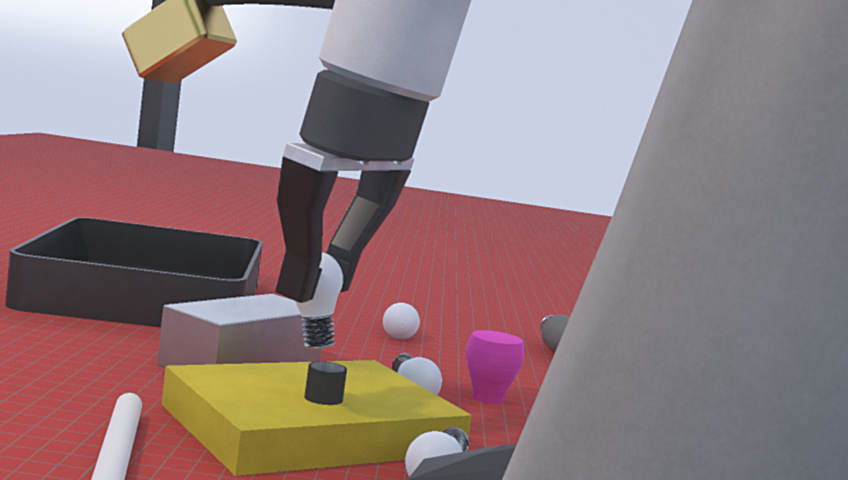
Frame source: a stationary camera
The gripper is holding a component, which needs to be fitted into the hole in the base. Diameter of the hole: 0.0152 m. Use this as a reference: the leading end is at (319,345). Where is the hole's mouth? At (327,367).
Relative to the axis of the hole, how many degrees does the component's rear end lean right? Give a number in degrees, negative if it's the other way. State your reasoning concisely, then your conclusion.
Leading end at (319,345)
20 mm back along its center line: (316,300)
If it were straight, that would be at (325,301)
The difference has a component of 9.5 px left
At about 2.31 px/mm, that's 9.5 / 2.31 = 4.1 mm
Its rear end leans asin(4.1 / 20) = 12° that way, so its leading end points right
=> -12
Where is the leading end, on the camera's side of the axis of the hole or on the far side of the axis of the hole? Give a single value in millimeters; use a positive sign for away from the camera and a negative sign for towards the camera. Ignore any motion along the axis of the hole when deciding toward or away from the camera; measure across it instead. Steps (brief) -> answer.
Leading end at (319,345), hole at (327,367)
Gap along the axis ≈ 12.2 mm
Pushed straight in, it lands at (316,372)
Its miss has a component of 6.8 px towards the camera
Scale that way ≈ 0.61 px/mm
Offset = 6.8 / 0.61 = 11.1 mm
=> -11.1
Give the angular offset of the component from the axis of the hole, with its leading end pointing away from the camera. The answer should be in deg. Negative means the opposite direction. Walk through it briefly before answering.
If it were straight, the component would be seen about 76° from end-on
It's seen about 79° from end-on
Its rear end leans 79 - 76 = 3° away from the camera, so its leading end points towards the camera
=> -3
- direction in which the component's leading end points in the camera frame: [0.07, 0.99, 0.09]
